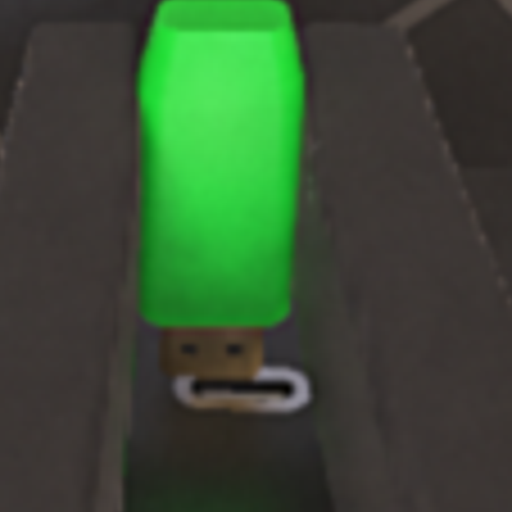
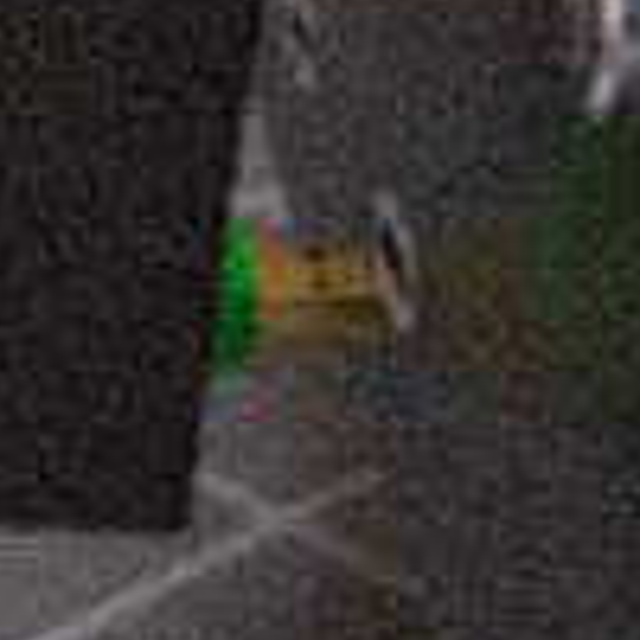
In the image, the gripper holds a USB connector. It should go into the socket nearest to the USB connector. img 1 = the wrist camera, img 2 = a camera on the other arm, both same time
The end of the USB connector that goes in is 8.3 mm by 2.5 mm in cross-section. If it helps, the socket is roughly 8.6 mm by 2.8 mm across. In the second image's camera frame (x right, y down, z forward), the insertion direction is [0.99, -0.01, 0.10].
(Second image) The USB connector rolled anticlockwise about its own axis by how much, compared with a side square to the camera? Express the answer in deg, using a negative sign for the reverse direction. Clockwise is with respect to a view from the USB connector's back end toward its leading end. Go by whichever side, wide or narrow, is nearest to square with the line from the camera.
-24
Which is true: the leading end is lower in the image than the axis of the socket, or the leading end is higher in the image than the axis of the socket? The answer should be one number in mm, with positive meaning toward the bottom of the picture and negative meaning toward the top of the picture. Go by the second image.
2
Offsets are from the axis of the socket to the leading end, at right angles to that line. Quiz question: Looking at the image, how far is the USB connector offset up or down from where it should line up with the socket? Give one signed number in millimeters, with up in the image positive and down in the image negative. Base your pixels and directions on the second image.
-2 mm
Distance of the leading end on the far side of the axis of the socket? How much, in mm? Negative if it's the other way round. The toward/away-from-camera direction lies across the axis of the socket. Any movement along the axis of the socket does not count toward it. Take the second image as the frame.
-2
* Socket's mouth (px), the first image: (242, 388)
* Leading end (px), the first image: (210, 369)
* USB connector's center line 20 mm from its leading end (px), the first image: (217, 175)
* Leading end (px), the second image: (377, 296)
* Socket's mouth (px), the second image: (394, 260)
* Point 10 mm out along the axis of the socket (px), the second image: (202, 262)
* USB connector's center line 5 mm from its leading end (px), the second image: (280, 290)
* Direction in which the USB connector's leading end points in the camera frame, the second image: [0.99, 0.06, 0.12]
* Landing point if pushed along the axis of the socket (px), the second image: (401, 295)
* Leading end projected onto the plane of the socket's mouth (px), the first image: (210, 381)
